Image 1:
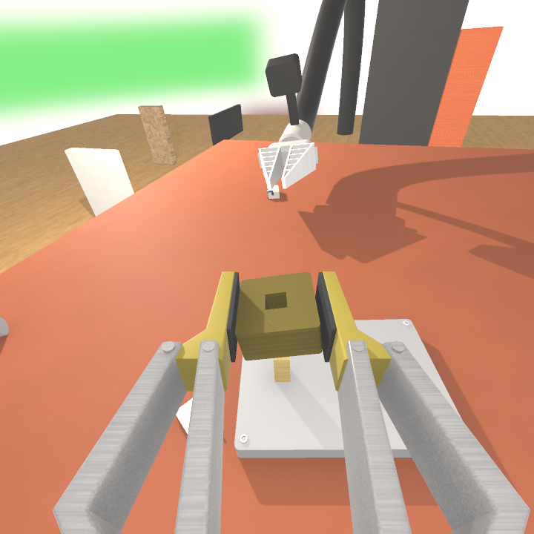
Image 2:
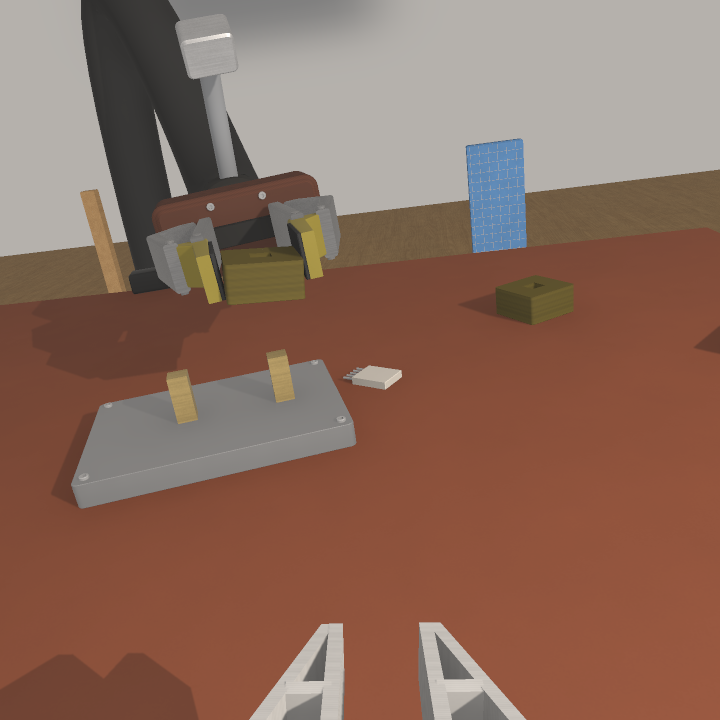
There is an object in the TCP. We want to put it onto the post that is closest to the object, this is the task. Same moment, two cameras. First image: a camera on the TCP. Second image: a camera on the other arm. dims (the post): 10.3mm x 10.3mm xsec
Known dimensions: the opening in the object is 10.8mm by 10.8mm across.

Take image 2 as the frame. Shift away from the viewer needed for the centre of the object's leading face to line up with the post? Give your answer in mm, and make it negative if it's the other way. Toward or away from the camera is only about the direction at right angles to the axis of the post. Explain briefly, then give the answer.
Image 2: leading end at [263, 292], post at [276, 354]
Image 1: leading end at [281, 326], post at [281, 352]
Let g be the gap along the axis, d the offset away from image 2's camera, and s the offset to the right in image 2
s ≈ -0.6 mm
In image 2 it looks 32.5 mm out along the axis: 0.94 g + 0.34 d = 32.5
In image 1 it looks 13.6 mm out along the axis: 0.57 g - 0.82 d + 0.03 s = 13.6
Solving: g = 32.4 mm, d = 5.9 mm
Final answer: -5.9
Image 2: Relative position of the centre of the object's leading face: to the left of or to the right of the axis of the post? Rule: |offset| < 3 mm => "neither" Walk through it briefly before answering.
Leading end at [263, 292], post at [276, 354]
Gap along the axis ≈ 32.4 mm
Pushed straight on, it lands at [274, 350]
Its miss has a component of 1.2 px to the left
Scale that way ≈ 1.89 px/mm
Offset = 1.2 / 1.89 = 0.6 mm
Final answer: neither
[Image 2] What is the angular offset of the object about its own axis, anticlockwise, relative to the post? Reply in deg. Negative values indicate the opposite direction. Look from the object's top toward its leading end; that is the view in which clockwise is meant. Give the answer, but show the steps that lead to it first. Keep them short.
Across its leading end, its midline runs from [225, 295] to [300, 289]
Matched to the post, that would run from [225, 295] to [300, 290]
So it's rolled about 1° anticlockwise
Final answer: +1
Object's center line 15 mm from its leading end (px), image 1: [277, 307]
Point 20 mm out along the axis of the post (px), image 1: [280, 332]
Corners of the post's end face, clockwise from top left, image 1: [273, 346], [289, 345], [290, 359], [273, 360]
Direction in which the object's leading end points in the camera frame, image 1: [0.17, 0.78, 0.60]
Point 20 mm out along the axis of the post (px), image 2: [269, 318]
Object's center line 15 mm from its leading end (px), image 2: [261, 264]
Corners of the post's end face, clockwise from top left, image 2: [265, 352], [284, 348], [287, 355], [267, 359]
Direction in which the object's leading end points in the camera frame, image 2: [0.02, 0.94, 0.35]
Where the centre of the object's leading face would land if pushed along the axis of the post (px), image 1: [282, 361]
